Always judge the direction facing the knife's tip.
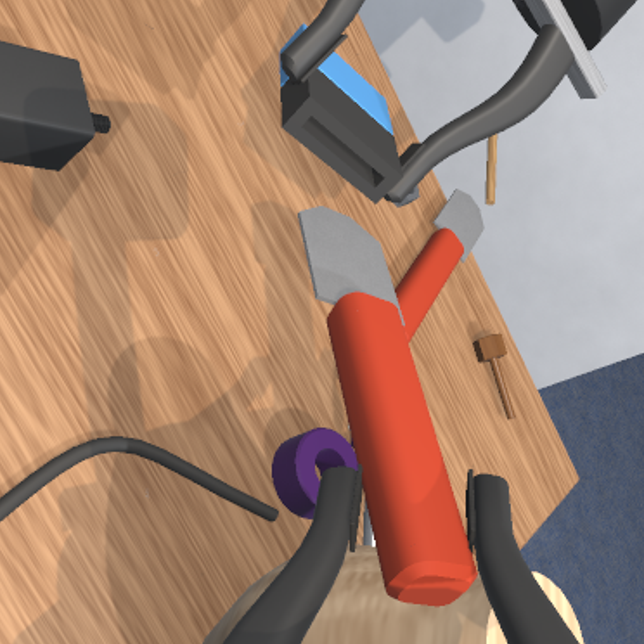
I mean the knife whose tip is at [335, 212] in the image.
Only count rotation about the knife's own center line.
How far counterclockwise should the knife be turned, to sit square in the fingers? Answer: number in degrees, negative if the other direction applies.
-32

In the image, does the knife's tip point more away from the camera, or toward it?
Away

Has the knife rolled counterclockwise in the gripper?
Yes
